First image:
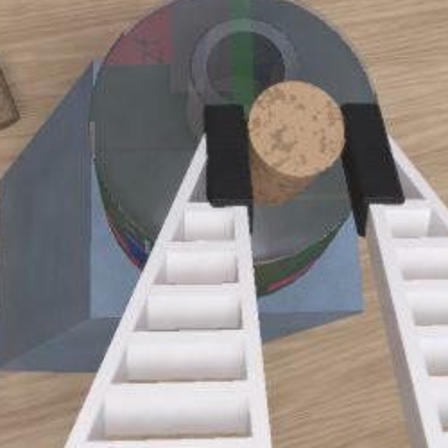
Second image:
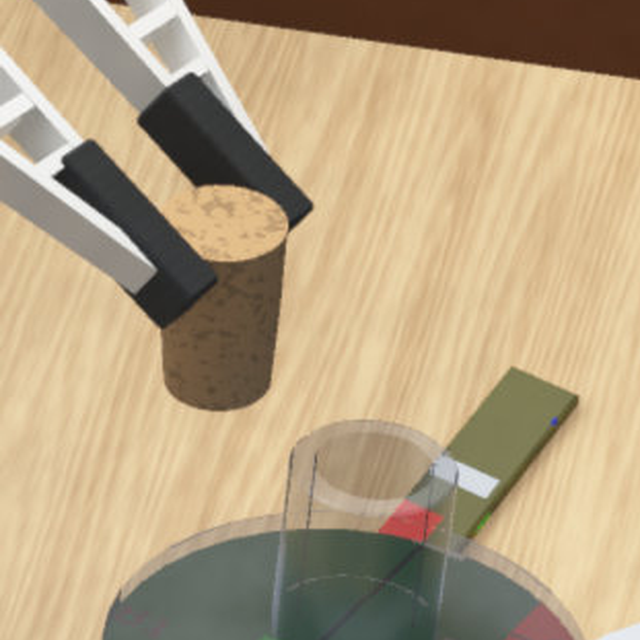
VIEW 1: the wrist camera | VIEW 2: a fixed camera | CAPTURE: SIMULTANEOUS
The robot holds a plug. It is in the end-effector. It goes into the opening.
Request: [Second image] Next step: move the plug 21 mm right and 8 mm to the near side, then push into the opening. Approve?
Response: Not yet. Swing the plug's tail end 3 degrees right and 5 degrees to the far side, pivoting on its tip. Then make that move, and slide it straight in.
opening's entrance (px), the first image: (245, 67)
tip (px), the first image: (267, 169)
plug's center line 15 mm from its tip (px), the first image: (285, 145)
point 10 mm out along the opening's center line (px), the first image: (249, 47)
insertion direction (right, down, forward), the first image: [-0.05, 0.39, 0.92]
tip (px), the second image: (217, 378)
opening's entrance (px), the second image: (374, 465)
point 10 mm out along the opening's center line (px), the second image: (382, 400)
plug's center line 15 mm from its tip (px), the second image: (220, 284)
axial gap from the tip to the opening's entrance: 6 mm
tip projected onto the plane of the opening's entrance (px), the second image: (213, 415)
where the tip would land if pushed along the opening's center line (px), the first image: (265, 178)

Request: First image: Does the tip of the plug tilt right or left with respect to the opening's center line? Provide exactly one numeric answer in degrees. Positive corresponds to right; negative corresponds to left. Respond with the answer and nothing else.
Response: -6

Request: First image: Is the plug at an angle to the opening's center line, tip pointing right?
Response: no
